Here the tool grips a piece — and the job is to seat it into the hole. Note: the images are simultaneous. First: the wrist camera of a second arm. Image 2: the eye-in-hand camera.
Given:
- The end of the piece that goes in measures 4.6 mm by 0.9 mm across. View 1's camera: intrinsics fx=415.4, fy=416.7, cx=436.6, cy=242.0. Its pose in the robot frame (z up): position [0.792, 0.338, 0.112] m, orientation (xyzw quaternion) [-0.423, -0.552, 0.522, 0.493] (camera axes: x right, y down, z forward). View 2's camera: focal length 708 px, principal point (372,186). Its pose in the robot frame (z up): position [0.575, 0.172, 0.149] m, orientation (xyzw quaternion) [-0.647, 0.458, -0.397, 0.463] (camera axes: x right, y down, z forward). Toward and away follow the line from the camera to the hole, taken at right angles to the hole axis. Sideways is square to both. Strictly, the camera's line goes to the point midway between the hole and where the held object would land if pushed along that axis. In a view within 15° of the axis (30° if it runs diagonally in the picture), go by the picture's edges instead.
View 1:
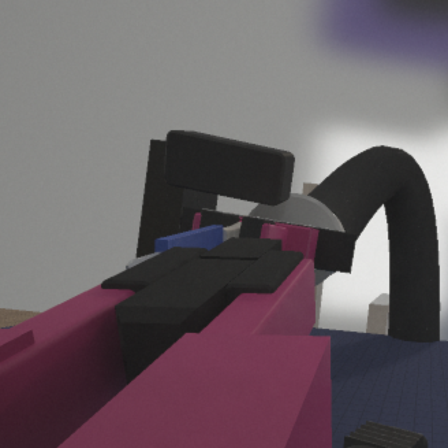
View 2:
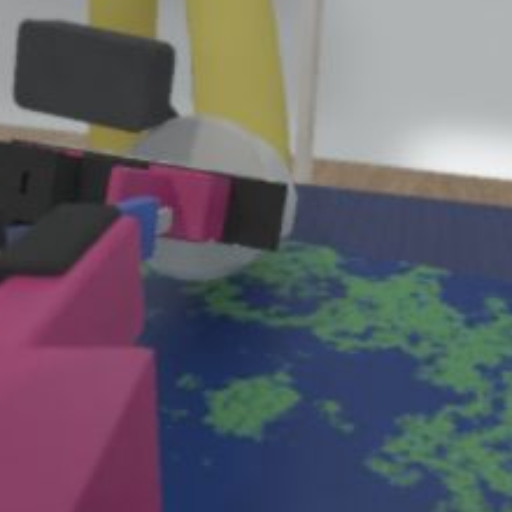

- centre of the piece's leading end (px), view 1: (127,271)
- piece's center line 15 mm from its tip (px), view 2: (146,227)

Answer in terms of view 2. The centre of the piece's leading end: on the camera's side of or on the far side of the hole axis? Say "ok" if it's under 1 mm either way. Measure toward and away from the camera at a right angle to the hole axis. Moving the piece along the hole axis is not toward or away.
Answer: camera's side
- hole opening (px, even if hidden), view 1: (258,268)
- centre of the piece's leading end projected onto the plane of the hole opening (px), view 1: (125,272)
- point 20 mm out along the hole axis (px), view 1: (283,246)

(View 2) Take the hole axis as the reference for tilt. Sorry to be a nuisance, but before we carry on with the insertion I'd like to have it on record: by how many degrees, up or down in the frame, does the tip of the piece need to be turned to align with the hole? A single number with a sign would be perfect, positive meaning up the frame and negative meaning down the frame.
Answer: -6°

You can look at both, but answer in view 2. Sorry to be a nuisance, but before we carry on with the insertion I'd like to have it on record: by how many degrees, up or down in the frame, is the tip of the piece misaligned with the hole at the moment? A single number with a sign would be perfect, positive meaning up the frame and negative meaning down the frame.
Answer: +6°
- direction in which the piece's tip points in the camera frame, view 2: [0.01, -0.08, 1.00]
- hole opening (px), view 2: (23,183)

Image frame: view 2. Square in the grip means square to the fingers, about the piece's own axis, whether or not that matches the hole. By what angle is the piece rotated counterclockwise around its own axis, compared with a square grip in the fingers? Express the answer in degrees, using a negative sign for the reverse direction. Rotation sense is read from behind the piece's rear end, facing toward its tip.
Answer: -6

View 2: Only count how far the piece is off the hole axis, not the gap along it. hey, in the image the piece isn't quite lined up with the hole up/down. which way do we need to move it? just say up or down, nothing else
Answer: up
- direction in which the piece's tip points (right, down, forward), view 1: [0.06, 0.16, -0.99]
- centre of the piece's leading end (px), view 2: (170,217)

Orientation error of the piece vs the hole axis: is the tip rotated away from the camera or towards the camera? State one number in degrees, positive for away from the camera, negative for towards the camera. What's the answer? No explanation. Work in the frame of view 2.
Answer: -1
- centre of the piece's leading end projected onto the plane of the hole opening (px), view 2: (171,217)

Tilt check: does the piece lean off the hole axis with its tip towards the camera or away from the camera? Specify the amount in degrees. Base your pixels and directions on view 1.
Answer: towards, 4 degrees

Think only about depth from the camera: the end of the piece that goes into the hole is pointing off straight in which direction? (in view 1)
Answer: Toward the camera
